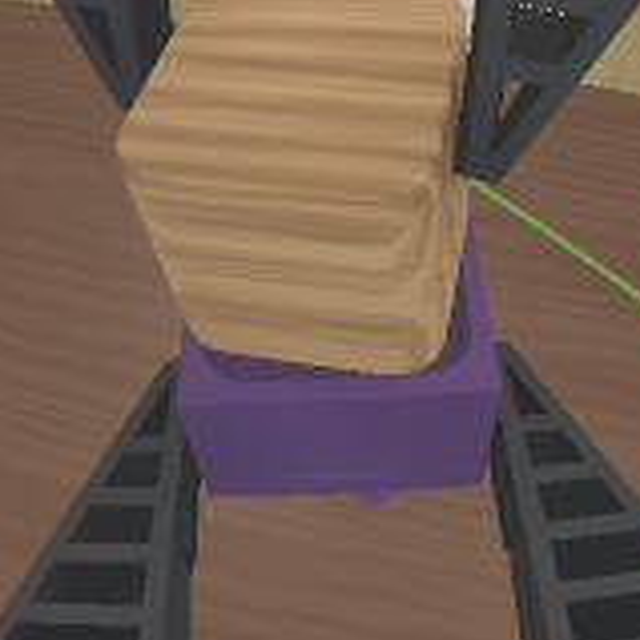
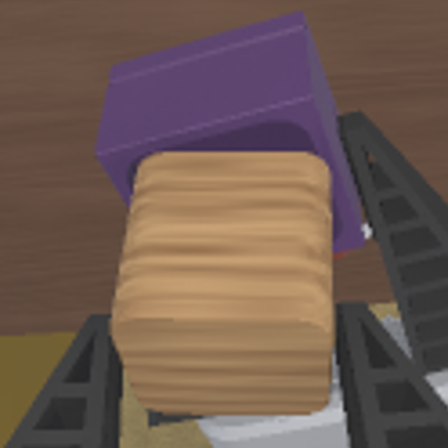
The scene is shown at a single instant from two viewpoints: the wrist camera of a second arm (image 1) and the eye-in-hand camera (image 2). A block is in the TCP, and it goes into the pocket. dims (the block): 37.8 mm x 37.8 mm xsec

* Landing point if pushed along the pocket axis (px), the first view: (333, 270)
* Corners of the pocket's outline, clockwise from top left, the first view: (214, 187), (446, 177), (477, 370), (198, 384)
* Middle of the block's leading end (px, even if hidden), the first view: (332, 257)
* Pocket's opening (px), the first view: (333, 271)
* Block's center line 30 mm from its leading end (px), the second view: (228, 339)
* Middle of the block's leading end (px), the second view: (237, 212)
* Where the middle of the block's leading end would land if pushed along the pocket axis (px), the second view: (237, 202)

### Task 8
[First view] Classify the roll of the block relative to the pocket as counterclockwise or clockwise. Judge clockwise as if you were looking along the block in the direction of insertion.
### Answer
Clockwise

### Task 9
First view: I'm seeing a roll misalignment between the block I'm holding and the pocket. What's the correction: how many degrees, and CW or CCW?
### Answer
15.1° CCW
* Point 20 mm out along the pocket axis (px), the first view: (327, 176)

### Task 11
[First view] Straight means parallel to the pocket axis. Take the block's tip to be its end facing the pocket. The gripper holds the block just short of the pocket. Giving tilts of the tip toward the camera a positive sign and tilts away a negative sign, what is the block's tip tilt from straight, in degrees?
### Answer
-3.2°

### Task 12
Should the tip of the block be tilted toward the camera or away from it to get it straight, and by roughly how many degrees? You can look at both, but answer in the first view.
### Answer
Toward the camera, 3.2°
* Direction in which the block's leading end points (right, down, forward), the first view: [0.08, 0.66, 0.74]
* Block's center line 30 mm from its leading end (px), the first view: (304, 111)
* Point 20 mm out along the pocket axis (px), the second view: (238, 278)
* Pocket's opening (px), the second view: (237, 204)

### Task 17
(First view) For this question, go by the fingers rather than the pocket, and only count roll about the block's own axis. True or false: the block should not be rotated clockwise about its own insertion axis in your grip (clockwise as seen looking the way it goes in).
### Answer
False

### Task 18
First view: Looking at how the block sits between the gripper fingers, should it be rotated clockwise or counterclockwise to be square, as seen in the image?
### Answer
Clockwise

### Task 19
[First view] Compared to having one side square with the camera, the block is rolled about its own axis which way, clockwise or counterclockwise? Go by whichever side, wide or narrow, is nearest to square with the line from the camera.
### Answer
Clockwise
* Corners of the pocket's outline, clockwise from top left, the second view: (114, 161), (302, 112), (349, 241), (185, 278)

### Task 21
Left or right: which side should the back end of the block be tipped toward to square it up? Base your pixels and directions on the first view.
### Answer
Right

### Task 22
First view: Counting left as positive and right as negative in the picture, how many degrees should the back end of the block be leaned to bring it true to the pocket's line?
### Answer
-4.6°

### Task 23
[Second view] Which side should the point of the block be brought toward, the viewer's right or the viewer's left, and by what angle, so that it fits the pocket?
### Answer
The viewer's left, 3.3°

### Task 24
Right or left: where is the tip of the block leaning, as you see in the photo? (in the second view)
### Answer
right
